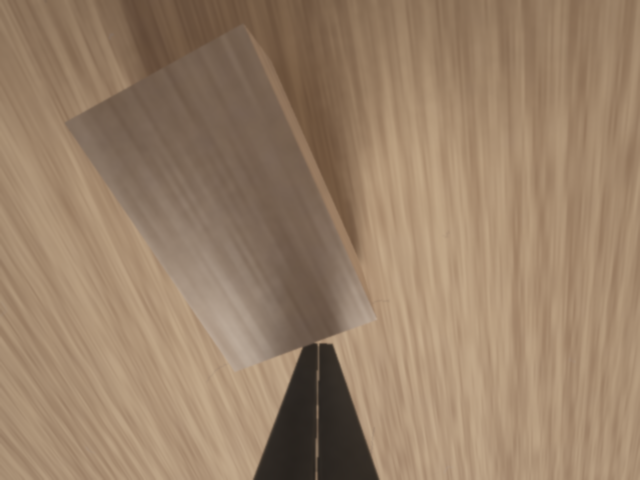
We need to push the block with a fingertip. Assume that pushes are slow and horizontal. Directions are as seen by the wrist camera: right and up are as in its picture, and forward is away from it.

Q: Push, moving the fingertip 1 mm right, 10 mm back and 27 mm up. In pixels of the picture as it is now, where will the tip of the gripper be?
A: (320, 281)

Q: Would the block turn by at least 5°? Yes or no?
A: Yes

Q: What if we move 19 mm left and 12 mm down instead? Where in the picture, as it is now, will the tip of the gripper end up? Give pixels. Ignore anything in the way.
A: (256, 402)

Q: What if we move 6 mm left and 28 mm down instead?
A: (298, 455)
